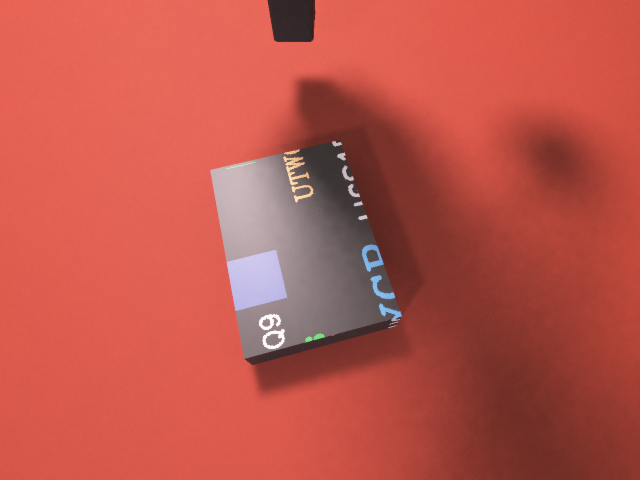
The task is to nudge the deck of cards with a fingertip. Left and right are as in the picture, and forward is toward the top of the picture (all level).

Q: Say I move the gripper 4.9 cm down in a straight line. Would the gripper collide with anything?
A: Yes
